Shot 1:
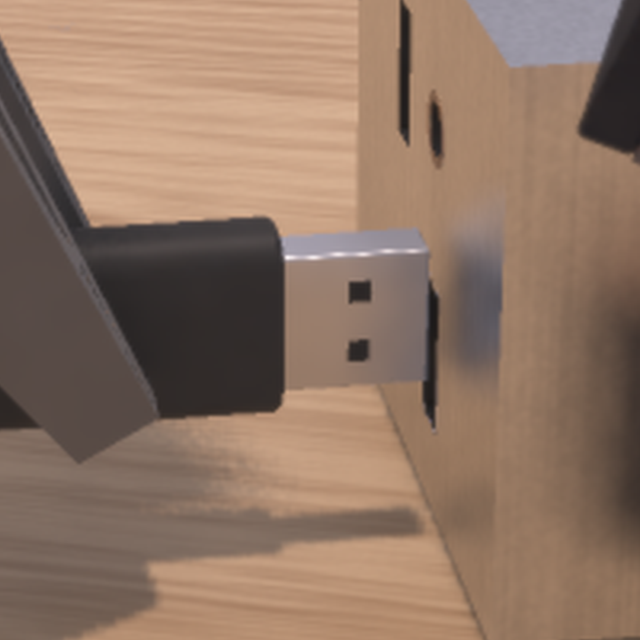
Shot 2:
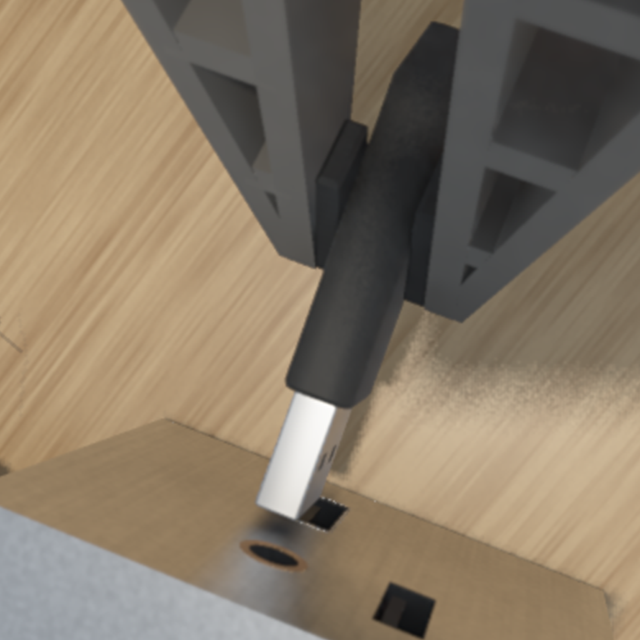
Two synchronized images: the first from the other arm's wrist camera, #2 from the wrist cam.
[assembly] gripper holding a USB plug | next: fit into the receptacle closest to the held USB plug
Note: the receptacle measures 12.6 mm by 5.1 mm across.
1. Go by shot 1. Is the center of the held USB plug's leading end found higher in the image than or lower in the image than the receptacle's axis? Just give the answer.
Higher
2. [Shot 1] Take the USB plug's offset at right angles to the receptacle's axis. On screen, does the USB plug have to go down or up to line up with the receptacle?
Down
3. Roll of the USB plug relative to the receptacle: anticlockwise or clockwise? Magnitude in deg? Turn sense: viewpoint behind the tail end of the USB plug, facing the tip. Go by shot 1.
0°
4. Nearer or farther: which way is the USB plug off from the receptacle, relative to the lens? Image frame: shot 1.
Nearer
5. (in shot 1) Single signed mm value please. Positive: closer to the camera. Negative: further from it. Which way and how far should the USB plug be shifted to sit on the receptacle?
-4.8
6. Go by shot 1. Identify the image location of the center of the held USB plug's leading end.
(423, 304)
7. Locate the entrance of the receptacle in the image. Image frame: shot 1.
(431, 352)
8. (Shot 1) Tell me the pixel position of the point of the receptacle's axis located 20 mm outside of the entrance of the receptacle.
(192, 368)
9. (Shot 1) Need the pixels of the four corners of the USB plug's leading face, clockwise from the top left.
(418, 226), (430, 249), (427, 382), (416, 357)
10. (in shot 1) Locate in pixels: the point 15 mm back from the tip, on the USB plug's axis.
(240, 316)
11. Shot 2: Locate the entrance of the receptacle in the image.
(317, 510)
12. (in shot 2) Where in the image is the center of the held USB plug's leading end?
(288, 501)
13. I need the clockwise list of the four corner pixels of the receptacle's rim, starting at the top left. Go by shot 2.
(282, 514), (307, 491), (348, 507), (328, 532)
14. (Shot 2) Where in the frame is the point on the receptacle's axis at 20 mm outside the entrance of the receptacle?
(380, 335)
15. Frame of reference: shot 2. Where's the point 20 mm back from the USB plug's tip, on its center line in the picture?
(354, 317)
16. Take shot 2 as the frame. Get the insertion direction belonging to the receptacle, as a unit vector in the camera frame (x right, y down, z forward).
[-0.34, 0.94, 0.10]
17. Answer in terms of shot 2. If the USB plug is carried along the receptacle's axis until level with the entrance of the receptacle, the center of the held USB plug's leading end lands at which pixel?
(284, 513)
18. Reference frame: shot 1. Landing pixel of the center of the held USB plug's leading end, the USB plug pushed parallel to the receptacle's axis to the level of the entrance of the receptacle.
(438, 303)
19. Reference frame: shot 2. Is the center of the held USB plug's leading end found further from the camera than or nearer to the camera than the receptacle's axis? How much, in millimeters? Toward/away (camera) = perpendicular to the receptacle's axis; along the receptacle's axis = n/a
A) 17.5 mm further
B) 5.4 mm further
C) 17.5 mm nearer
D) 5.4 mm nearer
D
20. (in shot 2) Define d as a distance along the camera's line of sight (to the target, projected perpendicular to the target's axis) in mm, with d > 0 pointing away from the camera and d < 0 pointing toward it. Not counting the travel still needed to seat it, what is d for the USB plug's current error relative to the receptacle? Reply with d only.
-5.4
